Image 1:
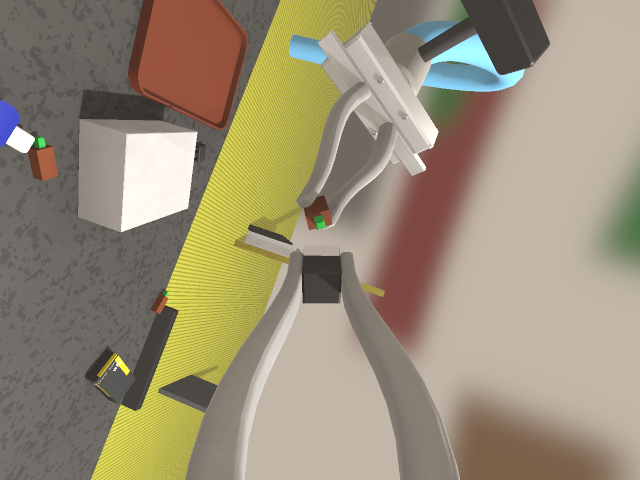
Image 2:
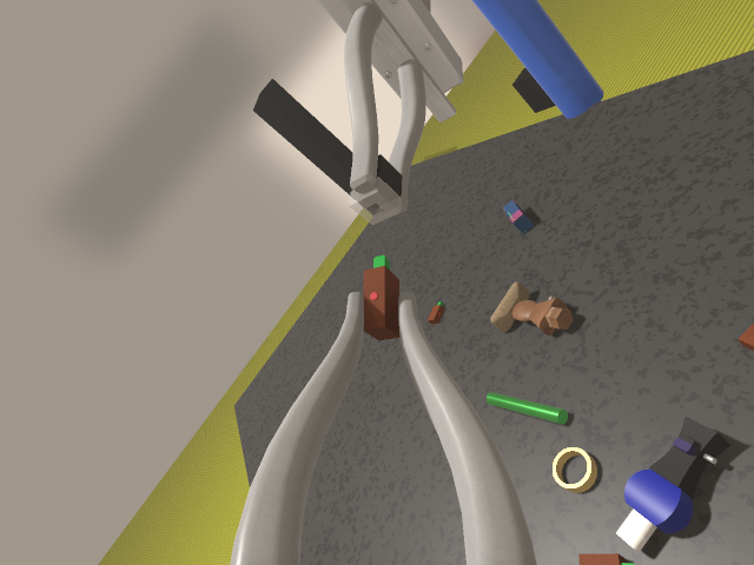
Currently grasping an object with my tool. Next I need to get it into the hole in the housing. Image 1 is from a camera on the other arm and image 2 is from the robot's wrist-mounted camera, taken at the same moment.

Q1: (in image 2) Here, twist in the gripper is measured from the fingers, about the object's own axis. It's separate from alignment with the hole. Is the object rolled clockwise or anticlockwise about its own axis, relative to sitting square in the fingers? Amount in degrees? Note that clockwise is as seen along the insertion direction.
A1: Anticlockwise, 26°

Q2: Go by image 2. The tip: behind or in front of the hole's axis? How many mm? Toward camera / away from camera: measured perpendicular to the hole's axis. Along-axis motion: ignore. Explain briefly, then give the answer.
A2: Image 2: tip at (381, 257), hole at (374, 209)
Image 1: tip at (320, 225), hole at (321, 260)
Let g be the gap along the axis, d the offset away from image 2's camera, and s the offset to the right in image 2
s ≈ 4.5 mm
In image 2 it looks 19.6 mm out along the axis: 0.77 g + 0.64 d - 0.01 s = 19.6
In image 1 it looks 19.1 mm out along the axis: 0.5 g - 0.56 d + 0.65 s = 19.1
Solving: g = 28.4 mm, d = -3.5 mm
=> In front, 3.5 mm

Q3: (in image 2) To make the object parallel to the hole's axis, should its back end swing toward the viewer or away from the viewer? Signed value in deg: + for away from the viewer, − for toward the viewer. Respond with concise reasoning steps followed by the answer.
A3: If it were straight, the object would be seen about 56° from end-on
It's seen about 62° from end-on
Its back end leans 62 - 56 = 6° away from the viewer, so its tip points toward the viewer
=> -6

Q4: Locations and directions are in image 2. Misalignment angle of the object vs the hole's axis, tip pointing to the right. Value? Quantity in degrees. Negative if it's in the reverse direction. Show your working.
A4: Tip at (381, 257)
30 mm back along its center line: (381, 325)
If it were straight, that would be at (377, 322)
The difference has a component of 4.3 px to the right
At about 2.6 px/mm, that's 4.3 / 2.6 = 1.7 mm
Its back end leans asin(1.7 / 30) = 3° that way, so its tip points to the left
=> -3
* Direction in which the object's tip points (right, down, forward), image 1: [0.10, 0.44, -0.89]
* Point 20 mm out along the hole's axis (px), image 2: (372, 245)
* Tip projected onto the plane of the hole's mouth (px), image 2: (385, 205)
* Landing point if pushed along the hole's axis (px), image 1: (320, 250)
